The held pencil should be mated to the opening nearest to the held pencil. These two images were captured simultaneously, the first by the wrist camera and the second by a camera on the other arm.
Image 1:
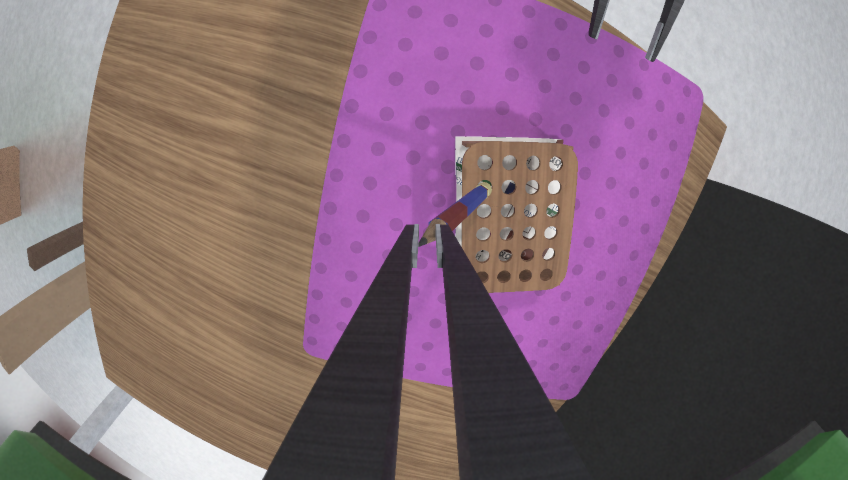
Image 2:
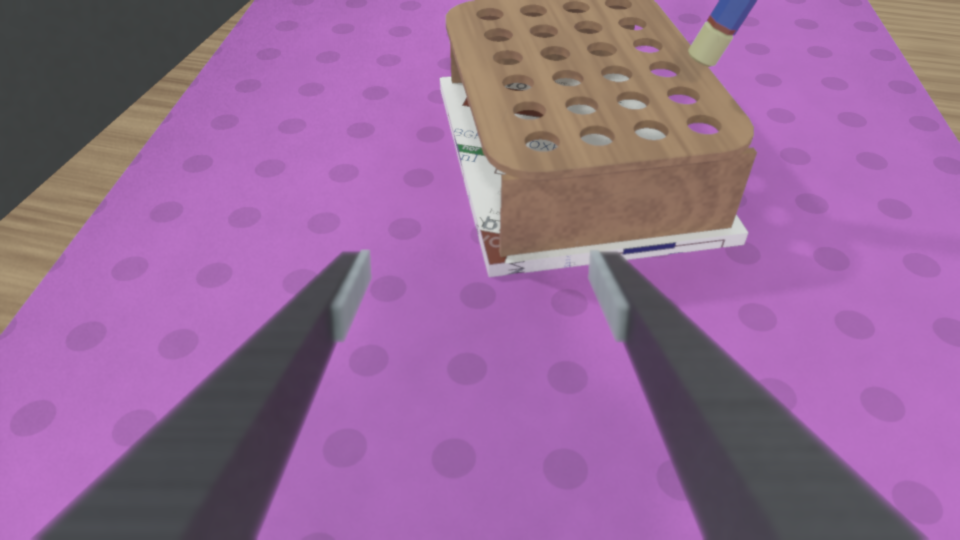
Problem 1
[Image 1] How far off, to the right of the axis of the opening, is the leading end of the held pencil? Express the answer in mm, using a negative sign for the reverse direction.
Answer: -3
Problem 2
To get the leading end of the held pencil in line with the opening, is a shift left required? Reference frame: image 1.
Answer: No
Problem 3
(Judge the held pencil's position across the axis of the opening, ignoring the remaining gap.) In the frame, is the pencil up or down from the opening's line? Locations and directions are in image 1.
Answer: It's up from the line in the frame.
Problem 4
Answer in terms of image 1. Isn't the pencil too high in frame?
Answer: Yes
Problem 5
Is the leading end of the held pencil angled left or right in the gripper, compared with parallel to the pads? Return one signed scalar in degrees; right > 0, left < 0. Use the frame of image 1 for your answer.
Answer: 22
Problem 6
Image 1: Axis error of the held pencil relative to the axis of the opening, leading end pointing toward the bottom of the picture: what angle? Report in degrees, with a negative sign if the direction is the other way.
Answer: 0
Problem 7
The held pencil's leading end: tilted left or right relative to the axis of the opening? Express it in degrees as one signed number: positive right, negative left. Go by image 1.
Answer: 22
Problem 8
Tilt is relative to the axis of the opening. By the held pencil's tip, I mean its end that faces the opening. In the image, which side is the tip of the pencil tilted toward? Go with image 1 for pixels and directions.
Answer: Right
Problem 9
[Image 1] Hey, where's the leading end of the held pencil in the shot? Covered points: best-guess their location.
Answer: [484, 189]
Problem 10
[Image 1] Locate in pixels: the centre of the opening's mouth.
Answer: [484, 187]
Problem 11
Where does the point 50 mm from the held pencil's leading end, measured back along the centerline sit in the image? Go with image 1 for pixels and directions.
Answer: [466, 204]
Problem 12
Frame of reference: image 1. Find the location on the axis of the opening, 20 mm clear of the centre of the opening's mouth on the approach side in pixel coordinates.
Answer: [489, 193]
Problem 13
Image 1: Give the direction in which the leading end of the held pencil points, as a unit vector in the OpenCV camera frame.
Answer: [0.37, -0.30, 0.88]
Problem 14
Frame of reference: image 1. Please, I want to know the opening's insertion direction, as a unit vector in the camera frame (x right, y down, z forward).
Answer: [0.00, -0.33, 0.94]
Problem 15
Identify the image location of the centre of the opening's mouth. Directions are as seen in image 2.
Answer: [683, 95]
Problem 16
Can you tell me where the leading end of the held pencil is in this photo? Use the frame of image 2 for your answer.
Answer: [700, 59]
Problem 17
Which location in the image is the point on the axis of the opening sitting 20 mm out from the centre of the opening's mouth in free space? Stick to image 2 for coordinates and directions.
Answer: [695, 43]
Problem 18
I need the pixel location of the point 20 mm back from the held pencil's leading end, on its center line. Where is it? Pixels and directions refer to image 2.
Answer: [734, 6]
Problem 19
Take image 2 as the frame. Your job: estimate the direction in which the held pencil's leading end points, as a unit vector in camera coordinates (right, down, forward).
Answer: [-0.36, 0.69, 0.62]
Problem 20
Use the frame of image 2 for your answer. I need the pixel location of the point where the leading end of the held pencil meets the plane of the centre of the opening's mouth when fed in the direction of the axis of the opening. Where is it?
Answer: [691, 96]
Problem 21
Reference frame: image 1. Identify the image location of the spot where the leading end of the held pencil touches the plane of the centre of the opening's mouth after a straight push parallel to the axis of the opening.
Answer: [481, 185]
